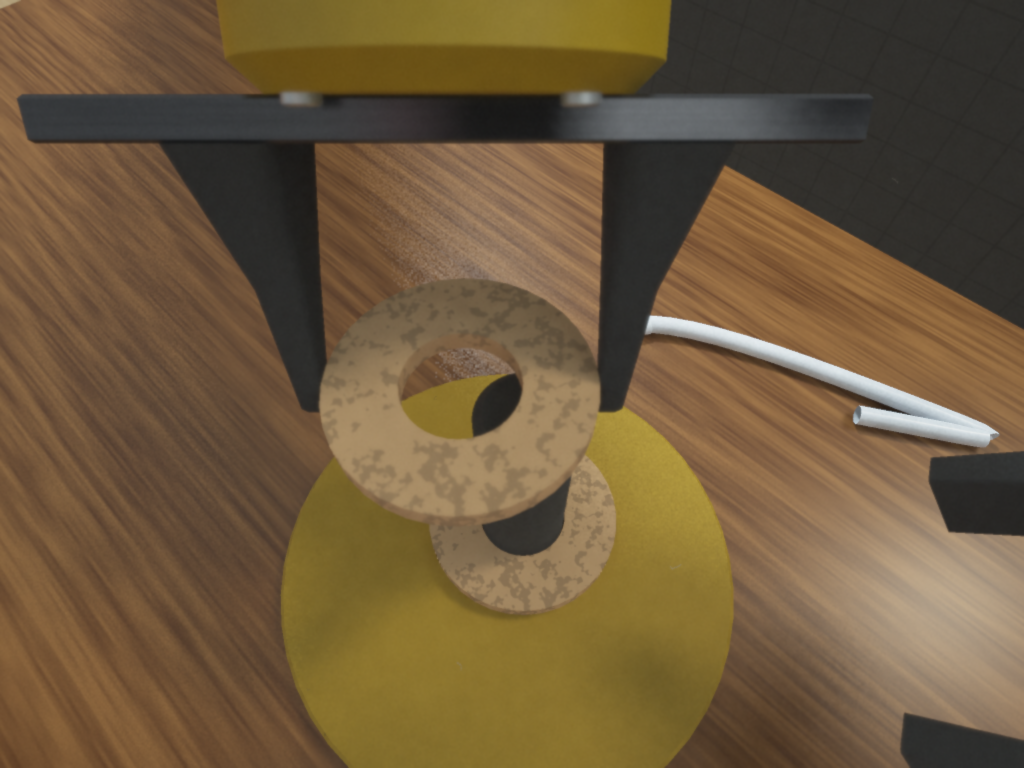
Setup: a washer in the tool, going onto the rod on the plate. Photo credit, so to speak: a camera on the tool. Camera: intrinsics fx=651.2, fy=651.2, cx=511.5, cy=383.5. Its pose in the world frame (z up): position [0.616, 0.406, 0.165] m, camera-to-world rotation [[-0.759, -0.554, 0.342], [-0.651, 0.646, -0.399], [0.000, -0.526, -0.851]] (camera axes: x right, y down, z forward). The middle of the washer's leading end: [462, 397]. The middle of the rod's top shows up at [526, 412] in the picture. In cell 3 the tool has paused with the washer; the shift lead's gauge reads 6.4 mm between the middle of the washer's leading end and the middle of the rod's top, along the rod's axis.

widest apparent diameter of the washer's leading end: 271 px
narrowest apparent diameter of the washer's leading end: 231 px
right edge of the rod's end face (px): [571, 410]
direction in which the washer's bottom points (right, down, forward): [0.00, 0.54, 0.84]
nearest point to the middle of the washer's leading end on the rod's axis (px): [527, 394]
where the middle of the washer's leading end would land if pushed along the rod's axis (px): [464, 415]
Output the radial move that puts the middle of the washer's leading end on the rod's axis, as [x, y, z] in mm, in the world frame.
[-8.2, -7.8, 0.0]
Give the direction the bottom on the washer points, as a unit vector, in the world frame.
[-0.01, 0.01, -1.00]
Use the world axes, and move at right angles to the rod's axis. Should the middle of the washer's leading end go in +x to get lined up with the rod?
no
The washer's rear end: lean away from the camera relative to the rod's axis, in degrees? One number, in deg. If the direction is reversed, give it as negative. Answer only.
0.8
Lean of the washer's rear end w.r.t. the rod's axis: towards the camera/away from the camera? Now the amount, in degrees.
0.8 degrees away
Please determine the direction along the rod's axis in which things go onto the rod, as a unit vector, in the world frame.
[0.00, 0.00, -1.00]
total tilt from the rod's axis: 0.8 degrees
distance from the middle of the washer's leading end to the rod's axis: 11.3 mm
